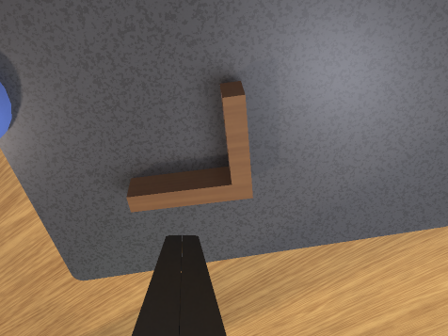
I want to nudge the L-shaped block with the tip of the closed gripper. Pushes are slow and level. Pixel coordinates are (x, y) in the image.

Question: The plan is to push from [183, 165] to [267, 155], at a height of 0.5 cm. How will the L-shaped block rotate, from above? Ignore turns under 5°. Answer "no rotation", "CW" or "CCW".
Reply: no rotation
